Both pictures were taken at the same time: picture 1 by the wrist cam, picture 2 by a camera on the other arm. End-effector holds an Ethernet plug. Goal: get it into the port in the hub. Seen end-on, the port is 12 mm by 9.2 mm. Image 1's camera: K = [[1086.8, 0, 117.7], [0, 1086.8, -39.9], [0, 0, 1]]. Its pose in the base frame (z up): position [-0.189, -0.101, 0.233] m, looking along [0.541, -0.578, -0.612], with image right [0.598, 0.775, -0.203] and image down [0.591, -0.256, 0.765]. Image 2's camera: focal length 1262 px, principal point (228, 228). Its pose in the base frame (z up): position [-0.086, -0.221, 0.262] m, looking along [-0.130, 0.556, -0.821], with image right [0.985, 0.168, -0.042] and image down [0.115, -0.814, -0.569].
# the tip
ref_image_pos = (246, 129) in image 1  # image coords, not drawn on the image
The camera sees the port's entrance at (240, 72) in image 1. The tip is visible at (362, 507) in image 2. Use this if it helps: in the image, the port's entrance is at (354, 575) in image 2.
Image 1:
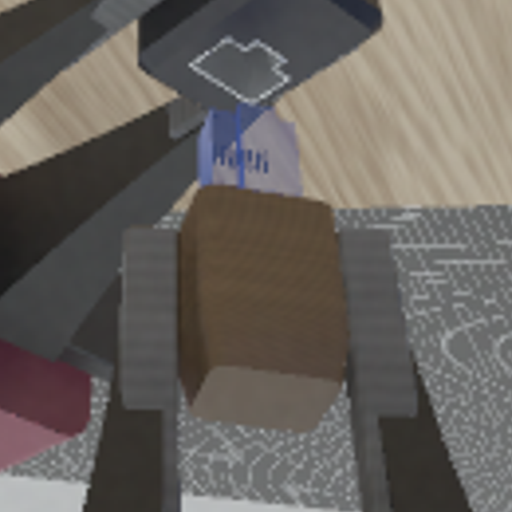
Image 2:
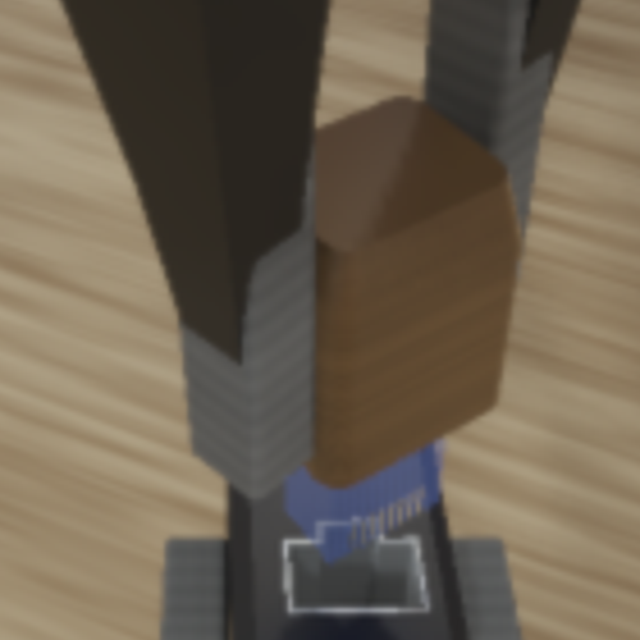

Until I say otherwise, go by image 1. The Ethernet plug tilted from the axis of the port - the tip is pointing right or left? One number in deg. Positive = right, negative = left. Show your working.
Tip at (246, 129)
30 mm back along its center line: (259, 333)
If it were straight, that would be at (266, 338)
The difference has a component of 6.4 px left
At about 8.83 px/mm, that's 6.4 / 8.83 = 0.7 mm
Its back end leans asin(0.7 / 30) = 1° that way, so its tip points right
Answer: 1

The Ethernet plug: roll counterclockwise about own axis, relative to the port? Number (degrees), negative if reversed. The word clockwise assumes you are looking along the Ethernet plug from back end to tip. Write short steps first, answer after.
Across its tip, its midline runs from (204, 122) to (287, 136)
Matched to the port, that would run from (215, 109) to (275, 149)
So it's rolled about 30° counterclockwise
Answer: 30

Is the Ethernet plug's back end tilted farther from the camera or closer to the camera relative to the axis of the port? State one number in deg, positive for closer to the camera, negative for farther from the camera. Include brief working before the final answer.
If it were straight, the Ethernet plug would be seen about 52° from end-on
It's seen about 50° from end-on
Its back end leans 52 - 50 = 2° closer to the camera, so its tip points farther from the camera
Answer: 2

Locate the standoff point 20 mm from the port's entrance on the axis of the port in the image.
(251, 190)

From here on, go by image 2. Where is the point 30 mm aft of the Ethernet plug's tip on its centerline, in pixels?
(373, 253)

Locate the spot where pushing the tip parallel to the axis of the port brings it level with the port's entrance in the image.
(354, 574)

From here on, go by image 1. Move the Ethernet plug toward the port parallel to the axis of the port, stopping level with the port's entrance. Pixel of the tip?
(240, 71)
